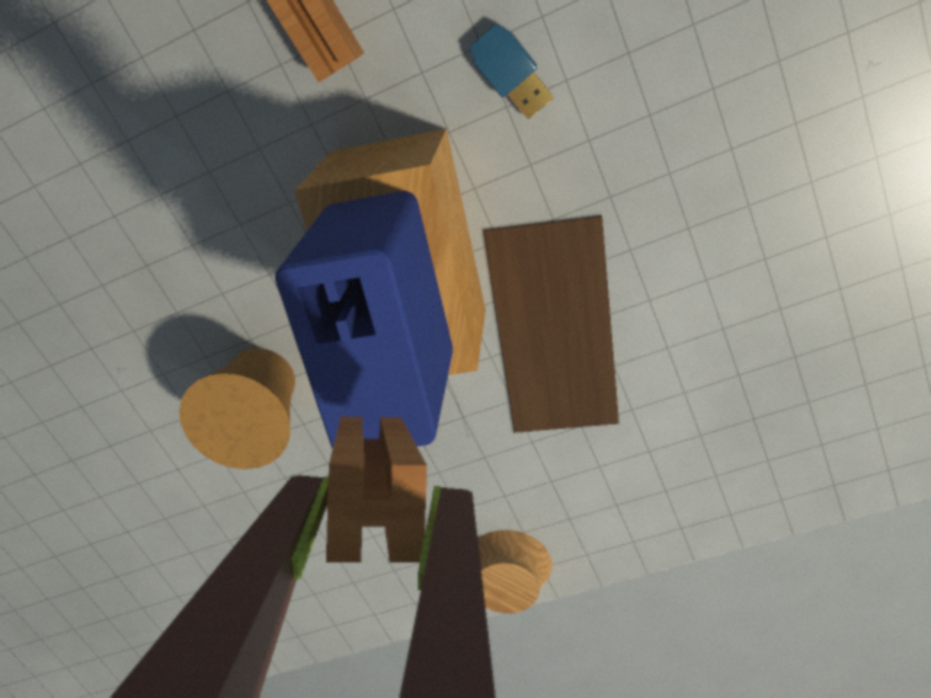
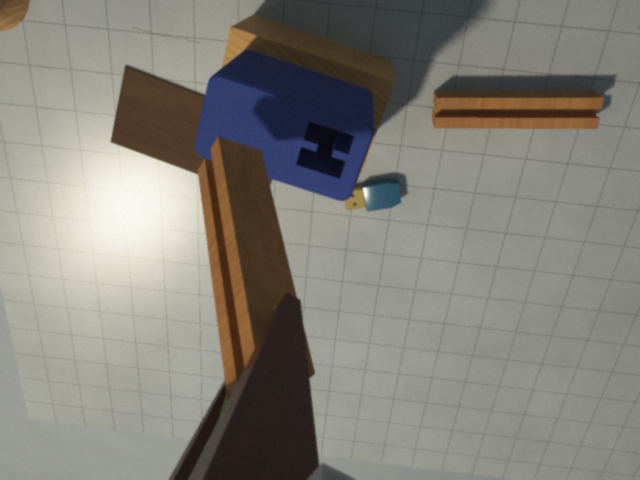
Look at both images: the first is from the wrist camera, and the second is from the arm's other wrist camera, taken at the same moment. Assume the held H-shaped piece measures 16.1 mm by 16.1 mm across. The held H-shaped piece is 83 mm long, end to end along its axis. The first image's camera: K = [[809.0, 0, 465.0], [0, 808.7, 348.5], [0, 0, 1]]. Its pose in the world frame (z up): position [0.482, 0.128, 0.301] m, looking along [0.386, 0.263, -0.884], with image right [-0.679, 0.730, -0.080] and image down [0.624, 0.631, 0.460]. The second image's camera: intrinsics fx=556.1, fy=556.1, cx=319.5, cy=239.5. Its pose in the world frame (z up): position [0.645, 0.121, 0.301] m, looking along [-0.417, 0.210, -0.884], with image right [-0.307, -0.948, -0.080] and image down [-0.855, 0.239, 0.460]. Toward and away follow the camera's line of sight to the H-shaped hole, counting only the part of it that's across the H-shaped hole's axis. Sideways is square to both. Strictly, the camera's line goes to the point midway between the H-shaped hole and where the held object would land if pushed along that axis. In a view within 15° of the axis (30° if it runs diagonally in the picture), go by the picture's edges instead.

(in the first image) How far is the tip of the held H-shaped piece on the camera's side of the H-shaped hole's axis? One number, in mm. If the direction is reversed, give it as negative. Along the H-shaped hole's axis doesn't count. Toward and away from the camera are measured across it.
-22
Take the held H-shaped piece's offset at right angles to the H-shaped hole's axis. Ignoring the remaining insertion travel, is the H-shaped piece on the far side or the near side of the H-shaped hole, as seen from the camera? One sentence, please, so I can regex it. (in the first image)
It is on the far side.
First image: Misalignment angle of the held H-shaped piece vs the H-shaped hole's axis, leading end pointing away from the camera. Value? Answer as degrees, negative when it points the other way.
29
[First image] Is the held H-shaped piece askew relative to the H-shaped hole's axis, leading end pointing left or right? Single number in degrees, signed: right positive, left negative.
-1
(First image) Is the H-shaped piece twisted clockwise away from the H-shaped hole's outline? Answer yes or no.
Yes
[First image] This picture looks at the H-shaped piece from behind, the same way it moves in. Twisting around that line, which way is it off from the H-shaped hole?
Clockwise.
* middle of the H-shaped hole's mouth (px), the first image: (337, 311)
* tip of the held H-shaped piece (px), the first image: (370, 446)
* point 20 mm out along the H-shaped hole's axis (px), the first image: (320, 344)
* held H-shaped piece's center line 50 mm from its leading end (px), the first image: (373, 479)
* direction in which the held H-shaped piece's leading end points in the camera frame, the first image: [-0.13, -0.01, 0.99]
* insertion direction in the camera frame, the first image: [0.08, -0.46, 0.88]
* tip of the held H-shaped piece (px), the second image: (229, 160)
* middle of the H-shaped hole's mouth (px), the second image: (324, 150)
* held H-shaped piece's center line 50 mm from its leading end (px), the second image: (251, 279)
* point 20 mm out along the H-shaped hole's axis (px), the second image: (320, 169)
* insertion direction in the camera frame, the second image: [0.08, -0.46, 0.88]
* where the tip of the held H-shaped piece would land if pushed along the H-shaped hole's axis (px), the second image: (243, 139)
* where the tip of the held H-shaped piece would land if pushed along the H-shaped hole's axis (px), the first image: (384, 401)
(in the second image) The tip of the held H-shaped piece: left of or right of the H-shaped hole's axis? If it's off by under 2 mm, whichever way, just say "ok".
left
